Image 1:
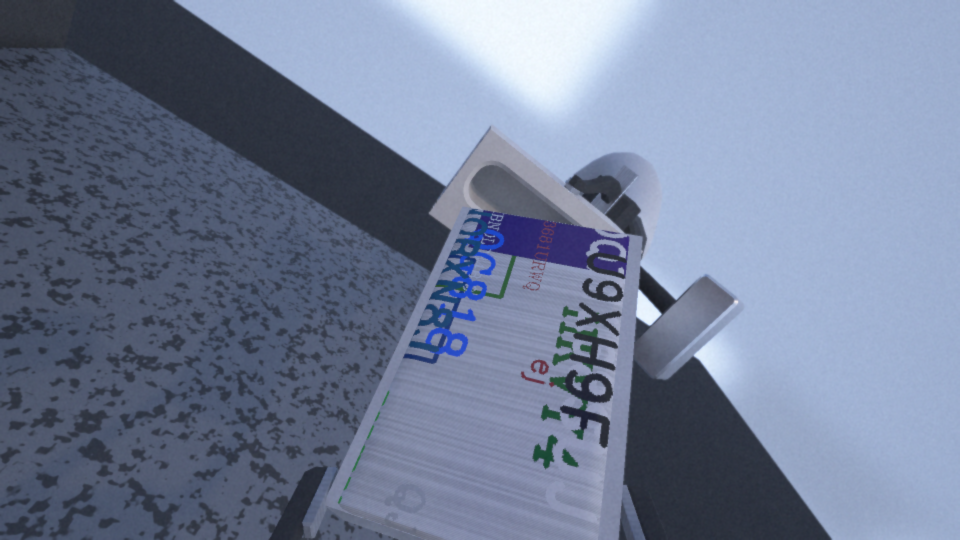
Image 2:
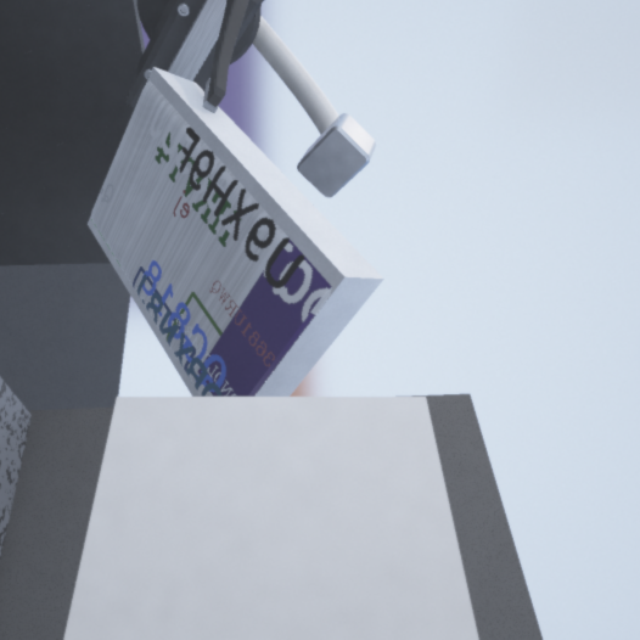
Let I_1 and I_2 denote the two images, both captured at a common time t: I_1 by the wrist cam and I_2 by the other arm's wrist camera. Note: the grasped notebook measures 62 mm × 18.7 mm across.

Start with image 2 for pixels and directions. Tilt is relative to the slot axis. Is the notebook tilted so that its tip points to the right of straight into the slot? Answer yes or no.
yes
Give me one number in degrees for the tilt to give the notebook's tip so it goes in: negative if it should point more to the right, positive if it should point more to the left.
+32°
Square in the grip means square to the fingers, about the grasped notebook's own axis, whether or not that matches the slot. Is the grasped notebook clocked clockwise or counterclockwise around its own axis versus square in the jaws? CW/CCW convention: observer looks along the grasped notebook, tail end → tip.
counterclockwise
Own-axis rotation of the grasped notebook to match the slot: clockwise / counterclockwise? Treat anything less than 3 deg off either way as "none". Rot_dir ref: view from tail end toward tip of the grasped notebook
clockwise
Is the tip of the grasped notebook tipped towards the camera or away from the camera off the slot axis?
away
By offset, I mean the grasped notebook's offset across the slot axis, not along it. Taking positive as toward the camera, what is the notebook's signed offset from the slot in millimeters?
-0.8 mm
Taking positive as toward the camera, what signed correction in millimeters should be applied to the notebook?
+0.8 mm
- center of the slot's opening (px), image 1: (531, 220)
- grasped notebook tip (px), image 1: (545, 237)
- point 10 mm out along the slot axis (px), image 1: (533, 226)
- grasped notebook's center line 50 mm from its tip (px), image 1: (511, 361)
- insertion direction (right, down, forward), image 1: [0.03, -0.35, 0.94]
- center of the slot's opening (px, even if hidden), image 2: (284, 516)
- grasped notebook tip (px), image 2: (296, 366)
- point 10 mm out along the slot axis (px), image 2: (283, 471)
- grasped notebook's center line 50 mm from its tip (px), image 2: (204, 245)
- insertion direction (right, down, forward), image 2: [0.00, 0.76, -0.65]
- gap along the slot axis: 39.0 mm
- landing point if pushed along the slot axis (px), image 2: (301, 517)
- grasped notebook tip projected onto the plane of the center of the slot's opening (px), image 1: (535, 213)
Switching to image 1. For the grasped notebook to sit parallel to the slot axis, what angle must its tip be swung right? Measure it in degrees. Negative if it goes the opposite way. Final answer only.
-15
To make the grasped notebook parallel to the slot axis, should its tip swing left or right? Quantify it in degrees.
left, 15 deg
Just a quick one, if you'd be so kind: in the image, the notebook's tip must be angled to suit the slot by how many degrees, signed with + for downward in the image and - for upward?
+29°
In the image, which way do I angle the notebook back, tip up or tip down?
Tip down
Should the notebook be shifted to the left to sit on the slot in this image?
Yes
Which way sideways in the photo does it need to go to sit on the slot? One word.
left
